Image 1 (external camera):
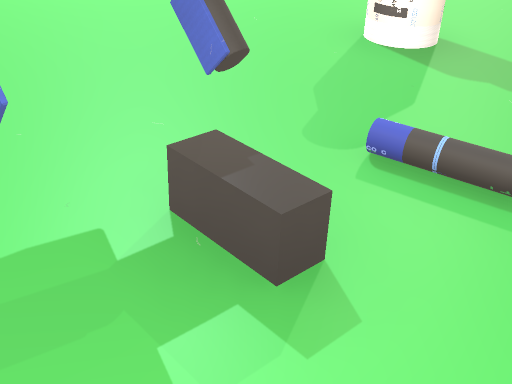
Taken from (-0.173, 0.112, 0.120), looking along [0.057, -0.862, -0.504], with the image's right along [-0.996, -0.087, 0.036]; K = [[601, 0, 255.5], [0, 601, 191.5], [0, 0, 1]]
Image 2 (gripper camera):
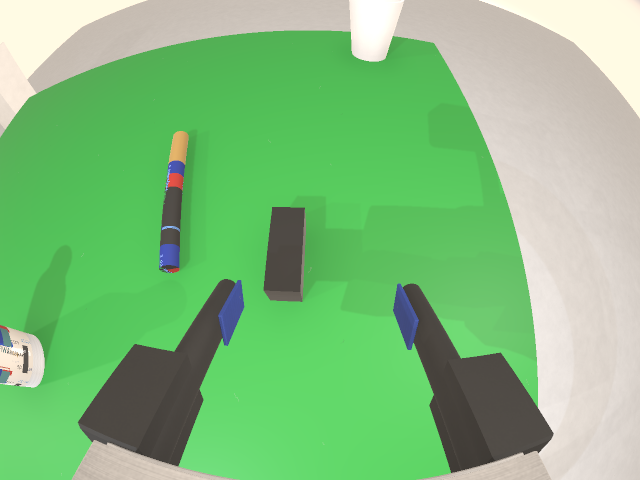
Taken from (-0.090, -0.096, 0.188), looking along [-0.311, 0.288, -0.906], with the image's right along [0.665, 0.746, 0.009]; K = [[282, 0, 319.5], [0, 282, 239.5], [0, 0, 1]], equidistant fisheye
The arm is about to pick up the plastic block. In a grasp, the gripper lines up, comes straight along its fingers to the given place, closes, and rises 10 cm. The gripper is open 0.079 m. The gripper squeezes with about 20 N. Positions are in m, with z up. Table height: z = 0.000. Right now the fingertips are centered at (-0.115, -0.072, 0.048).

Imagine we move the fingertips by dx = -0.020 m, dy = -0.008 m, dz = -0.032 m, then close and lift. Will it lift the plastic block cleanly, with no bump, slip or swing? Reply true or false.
true

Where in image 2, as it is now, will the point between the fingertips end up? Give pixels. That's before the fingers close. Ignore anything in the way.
(288, 293)
